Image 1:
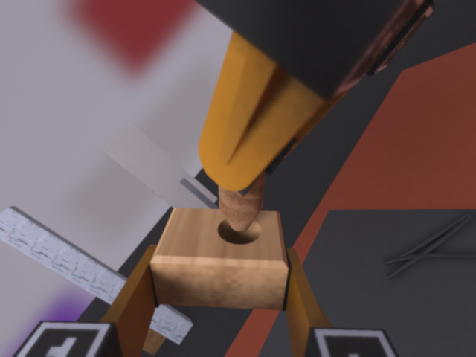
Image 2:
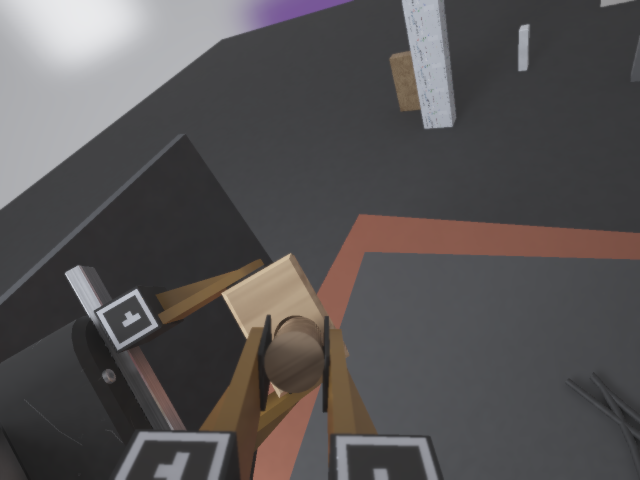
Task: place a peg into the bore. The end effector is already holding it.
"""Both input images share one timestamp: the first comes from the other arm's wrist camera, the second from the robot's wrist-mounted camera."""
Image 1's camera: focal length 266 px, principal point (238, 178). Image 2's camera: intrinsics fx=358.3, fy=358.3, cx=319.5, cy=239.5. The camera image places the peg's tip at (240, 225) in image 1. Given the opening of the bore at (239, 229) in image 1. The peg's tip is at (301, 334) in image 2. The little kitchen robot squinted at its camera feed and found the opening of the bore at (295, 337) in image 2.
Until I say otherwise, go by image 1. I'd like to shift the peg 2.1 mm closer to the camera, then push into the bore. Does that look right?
Yes. It's already straight, so go ahead.
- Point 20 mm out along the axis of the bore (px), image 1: (240, 180)
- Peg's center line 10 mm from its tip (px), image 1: (240, 202)
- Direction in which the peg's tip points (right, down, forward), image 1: [-0.02, 0.88, 0.48]
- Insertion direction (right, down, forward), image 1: [-0.02, 0.88, 0.48]
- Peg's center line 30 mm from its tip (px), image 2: (296, 354)
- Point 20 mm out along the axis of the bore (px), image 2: (291, 349)
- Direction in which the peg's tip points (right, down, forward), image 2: [-0.01, 0.09, 1.00]
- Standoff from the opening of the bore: 0.1 mm
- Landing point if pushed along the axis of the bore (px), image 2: (301, 334)
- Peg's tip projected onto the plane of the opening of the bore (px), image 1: (240, 225)
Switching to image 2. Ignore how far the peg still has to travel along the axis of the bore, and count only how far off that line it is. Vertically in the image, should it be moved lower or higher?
Lower
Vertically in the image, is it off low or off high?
High
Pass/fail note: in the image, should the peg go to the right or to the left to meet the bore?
To the left
